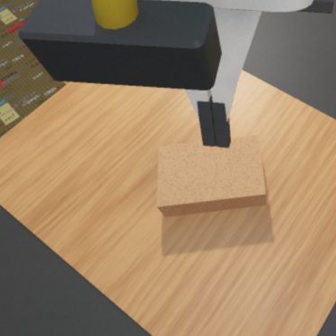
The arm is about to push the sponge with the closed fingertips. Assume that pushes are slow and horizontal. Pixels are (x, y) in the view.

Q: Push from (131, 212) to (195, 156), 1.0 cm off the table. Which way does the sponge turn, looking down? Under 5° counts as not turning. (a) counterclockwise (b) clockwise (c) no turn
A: b
